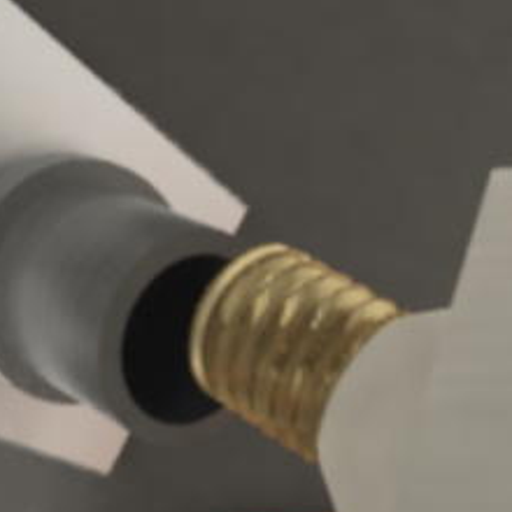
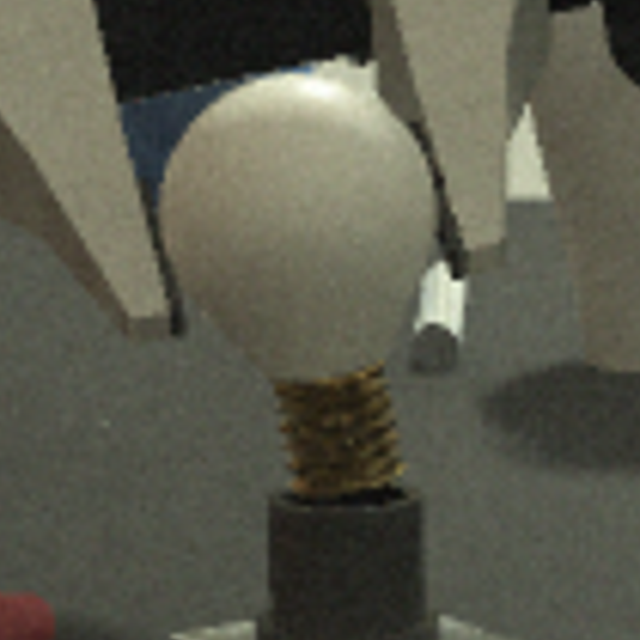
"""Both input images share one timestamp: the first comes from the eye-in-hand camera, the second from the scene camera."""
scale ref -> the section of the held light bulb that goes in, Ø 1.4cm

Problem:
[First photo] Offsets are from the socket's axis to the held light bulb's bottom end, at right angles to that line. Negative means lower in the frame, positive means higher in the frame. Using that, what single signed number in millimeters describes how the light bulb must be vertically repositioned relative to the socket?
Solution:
-3.4 mm
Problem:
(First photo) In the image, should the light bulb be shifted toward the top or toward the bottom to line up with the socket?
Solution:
Toward the bottom
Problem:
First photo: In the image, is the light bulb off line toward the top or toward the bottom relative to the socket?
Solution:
Toward the top
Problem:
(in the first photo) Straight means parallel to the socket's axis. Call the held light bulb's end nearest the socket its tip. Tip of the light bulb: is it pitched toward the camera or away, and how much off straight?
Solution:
Toward, 8°
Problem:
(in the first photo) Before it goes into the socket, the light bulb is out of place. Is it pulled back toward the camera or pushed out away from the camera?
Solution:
Pushed out
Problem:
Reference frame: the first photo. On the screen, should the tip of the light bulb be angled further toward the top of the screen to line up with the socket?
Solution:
No
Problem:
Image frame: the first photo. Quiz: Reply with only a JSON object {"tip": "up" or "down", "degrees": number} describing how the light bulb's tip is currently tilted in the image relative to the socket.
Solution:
{"tip": "up", "degrees": 5}
